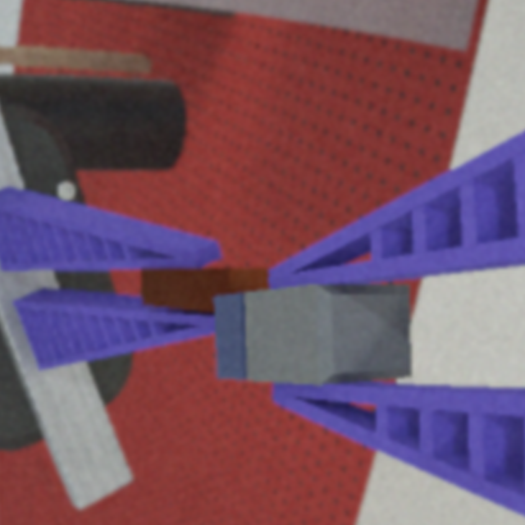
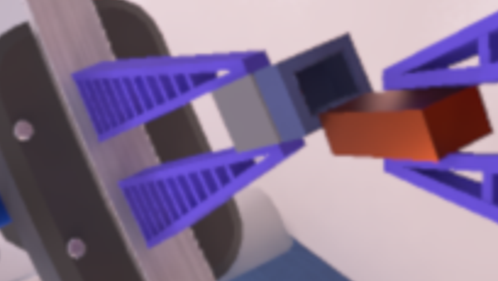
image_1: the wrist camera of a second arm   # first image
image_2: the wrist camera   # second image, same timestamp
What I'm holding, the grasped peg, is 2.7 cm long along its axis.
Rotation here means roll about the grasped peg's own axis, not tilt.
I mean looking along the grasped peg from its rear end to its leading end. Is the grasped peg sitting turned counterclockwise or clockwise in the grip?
Counterclockwise

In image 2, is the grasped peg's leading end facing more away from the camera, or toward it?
Away

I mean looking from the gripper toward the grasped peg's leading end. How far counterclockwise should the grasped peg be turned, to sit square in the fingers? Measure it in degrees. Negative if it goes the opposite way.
-20
